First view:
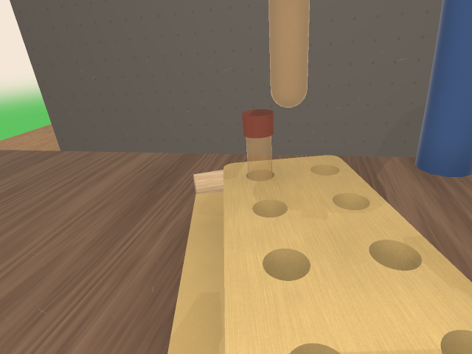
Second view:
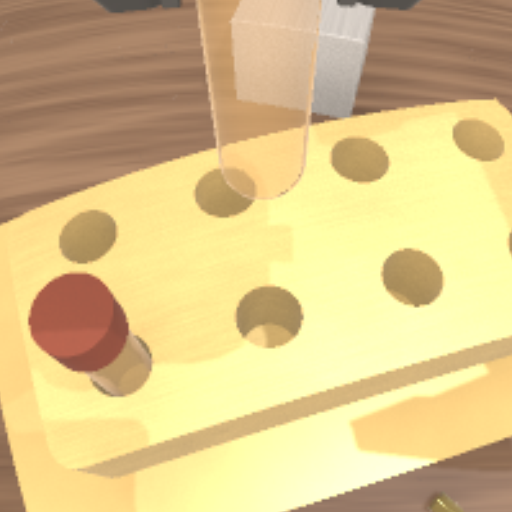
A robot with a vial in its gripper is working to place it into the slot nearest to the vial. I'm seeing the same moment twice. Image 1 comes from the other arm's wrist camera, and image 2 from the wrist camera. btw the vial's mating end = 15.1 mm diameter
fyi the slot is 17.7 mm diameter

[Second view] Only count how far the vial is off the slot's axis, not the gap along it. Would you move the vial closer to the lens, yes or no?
Yes
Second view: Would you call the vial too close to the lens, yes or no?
No
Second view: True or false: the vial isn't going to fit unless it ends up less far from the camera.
True
